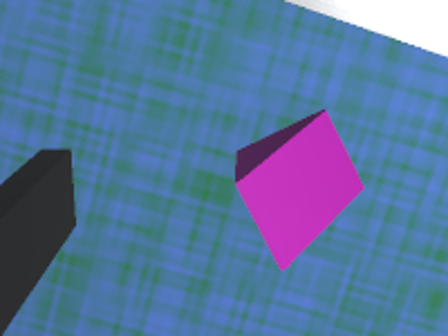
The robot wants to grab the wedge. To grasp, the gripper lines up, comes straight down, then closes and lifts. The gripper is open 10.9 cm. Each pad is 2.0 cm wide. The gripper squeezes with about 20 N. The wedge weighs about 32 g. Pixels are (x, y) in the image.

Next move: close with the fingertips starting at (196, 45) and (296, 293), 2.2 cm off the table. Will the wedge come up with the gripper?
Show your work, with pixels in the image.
Way in: clear.
The fingers overlap it by 1.8 cm from their tips.
Width at the pads: 3.7 cm
Once gripped, the pads press on it head-on.
Weight: about 32 g
Center of mass: (289, 185), 1.2 cm horizontally from the middle of where it's gripped
The pads can hold that.
Answer: Yes
